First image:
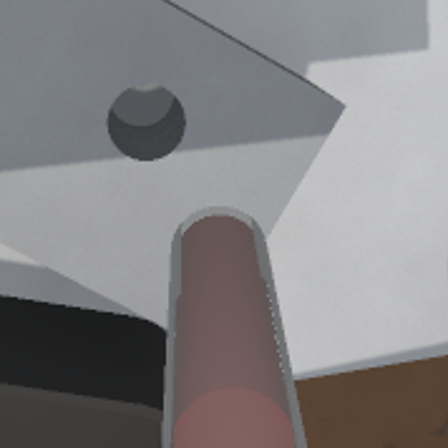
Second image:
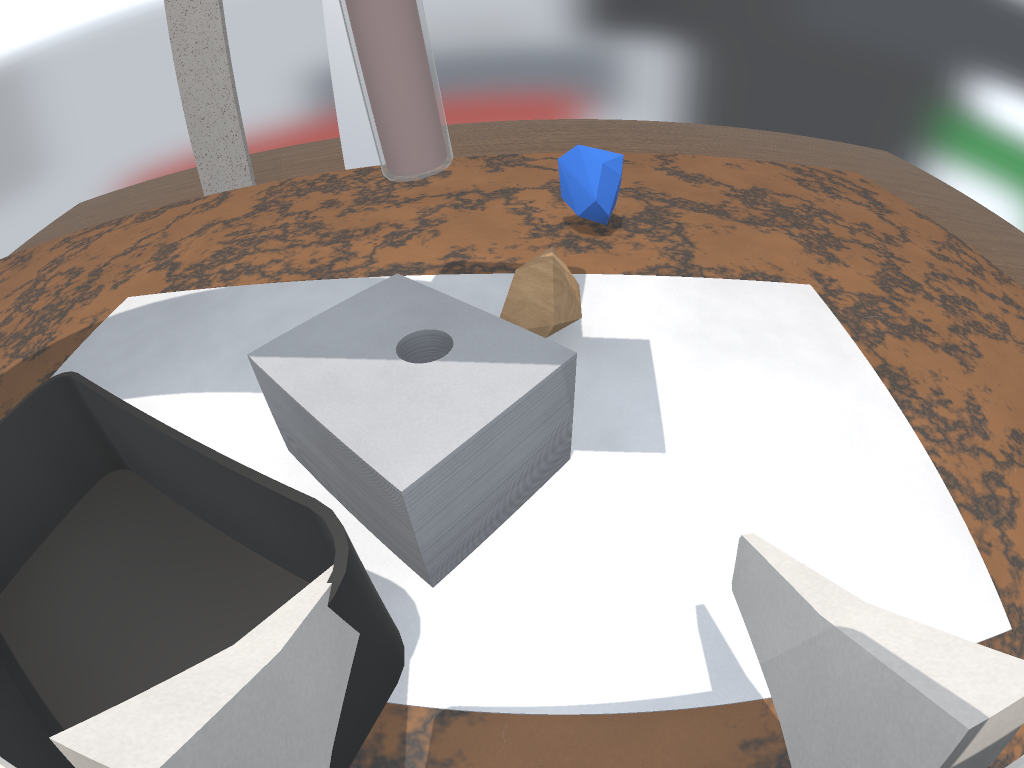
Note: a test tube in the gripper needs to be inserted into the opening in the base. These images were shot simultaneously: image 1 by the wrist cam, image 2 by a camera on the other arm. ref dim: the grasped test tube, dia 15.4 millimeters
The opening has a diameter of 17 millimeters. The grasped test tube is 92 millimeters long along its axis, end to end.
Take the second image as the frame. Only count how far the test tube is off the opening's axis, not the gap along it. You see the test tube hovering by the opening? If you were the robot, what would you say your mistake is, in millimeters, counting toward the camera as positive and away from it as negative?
+13 mm

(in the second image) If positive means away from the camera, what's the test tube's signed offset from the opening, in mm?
-13 mm

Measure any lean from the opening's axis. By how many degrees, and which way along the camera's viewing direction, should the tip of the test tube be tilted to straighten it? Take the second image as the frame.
4° toward the camera

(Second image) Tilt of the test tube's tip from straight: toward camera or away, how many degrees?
Away, 4°

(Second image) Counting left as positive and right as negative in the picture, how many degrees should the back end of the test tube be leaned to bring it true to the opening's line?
-6°

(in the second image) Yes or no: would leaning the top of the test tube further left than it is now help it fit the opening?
no

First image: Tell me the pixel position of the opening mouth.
(146, 122)

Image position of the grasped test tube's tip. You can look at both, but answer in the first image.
(218, 248)

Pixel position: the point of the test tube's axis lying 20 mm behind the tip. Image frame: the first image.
(223, 306)

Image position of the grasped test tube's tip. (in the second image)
(418, 168)

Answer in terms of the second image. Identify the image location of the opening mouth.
(424, 345)

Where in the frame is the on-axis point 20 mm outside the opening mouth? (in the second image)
(414, 285)

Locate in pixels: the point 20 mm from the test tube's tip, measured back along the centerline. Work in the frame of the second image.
(398, 80)

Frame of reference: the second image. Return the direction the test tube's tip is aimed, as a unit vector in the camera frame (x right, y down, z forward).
[0.13, 0.70, 0.70]

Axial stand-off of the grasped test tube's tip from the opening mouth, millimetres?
55 mm

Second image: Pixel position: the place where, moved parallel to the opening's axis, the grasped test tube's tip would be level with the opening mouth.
(444, 370)

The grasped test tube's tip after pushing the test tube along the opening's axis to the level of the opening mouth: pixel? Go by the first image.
(190, 169)

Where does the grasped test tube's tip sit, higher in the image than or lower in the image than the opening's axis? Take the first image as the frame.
lower

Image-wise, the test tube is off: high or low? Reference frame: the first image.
Low
